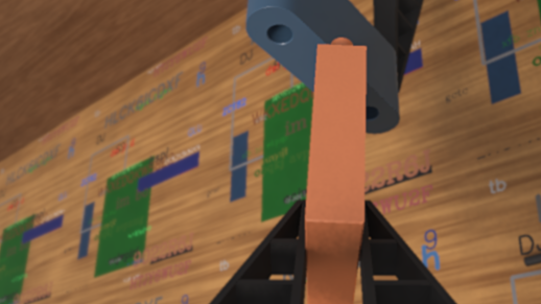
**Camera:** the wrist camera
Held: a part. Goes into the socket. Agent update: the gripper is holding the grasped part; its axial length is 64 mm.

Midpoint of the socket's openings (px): (327, 77)
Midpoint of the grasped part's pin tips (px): (339, 99)
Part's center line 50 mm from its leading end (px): (333, 236)
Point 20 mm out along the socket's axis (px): (327, 129)
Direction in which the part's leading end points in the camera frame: [0.04, -0.85, 0.53]
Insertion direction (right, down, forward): [0.01, -0.87, 0.48]
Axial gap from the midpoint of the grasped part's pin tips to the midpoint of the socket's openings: 4.2 mm
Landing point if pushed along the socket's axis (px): (339, 89)
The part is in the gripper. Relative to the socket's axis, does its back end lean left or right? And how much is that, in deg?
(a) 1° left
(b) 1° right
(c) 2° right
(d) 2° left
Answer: d
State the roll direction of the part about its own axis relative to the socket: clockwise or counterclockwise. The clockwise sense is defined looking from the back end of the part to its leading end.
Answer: Clockwise
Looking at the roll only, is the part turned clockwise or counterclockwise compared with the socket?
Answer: Clockwise
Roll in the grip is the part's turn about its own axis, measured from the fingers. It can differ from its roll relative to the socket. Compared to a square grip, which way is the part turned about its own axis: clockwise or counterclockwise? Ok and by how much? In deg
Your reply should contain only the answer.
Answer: Clockwise, 1°
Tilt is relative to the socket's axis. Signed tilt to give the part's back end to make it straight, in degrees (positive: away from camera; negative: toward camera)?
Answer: +3°
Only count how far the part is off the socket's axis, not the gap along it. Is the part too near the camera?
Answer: No
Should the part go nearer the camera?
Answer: Yes
